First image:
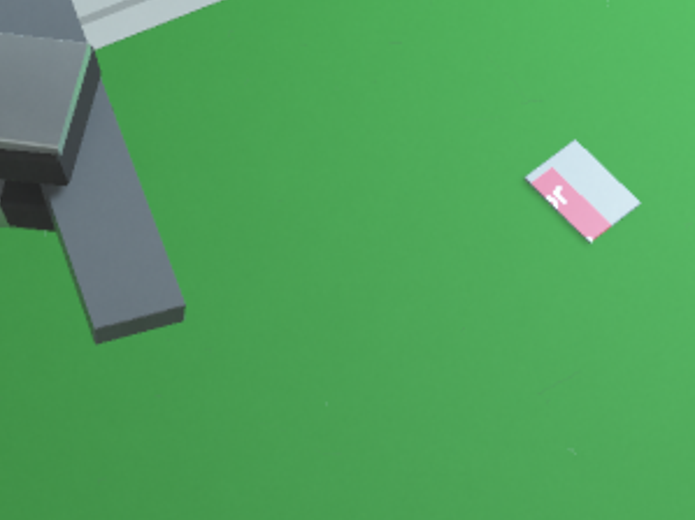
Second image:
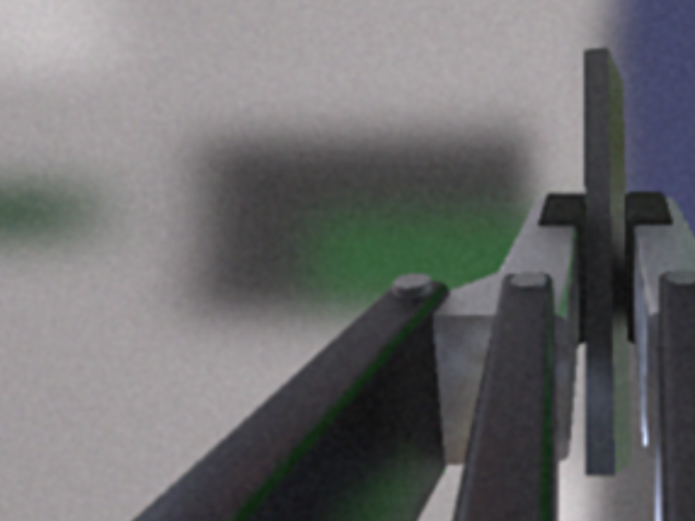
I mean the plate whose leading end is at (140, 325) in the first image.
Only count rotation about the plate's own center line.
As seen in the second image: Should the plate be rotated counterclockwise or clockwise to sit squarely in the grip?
Clockwise

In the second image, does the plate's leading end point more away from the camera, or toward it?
Away
